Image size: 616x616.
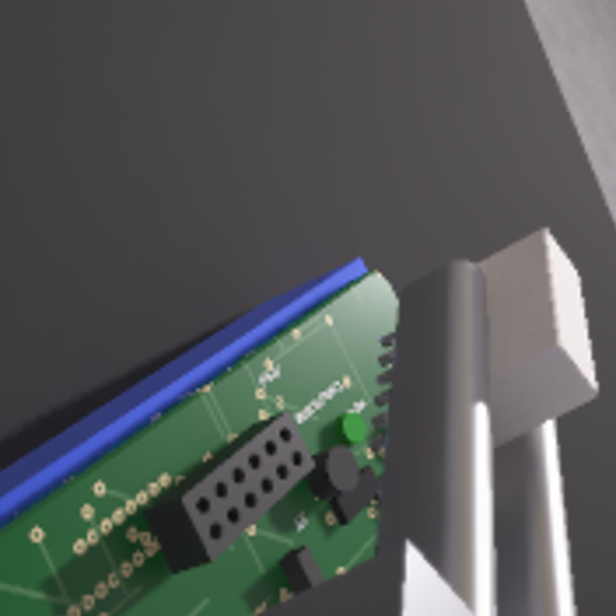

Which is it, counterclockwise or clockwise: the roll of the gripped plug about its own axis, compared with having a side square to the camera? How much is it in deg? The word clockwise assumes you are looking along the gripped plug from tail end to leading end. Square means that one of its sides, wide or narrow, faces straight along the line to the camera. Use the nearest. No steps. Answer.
counterclockwise, 34.4°
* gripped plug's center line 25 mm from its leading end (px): (568, 306)
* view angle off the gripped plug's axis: 65.5°

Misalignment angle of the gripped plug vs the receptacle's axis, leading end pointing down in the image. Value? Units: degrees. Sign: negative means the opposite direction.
+6.2

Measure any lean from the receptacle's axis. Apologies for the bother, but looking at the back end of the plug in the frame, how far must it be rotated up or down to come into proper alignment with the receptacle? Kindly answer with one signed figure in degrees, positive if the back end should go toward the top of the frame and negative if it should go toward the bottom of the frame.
-6.2°
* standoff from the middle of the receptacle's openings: 26.6 mm

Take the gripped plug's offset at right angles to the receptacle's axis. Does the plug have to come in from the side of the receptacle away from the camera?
No

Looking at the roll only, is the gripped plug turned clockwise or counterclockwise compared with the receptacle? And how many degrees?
counterclockwise, 23.6°

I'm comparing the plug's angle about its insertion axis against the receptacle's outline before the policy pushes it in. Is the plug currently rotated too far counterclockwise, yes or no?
Yes.
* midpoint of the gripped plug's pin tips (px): (386, 401)
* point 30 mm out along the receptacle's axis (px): (428, 416)

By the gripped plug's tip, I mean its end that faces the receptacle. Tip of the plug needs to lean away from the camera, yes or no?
Yes

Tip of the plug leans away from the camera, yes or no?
No
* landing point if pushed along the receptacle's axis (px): (233, 460)
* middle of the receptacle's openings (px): (252, 480)
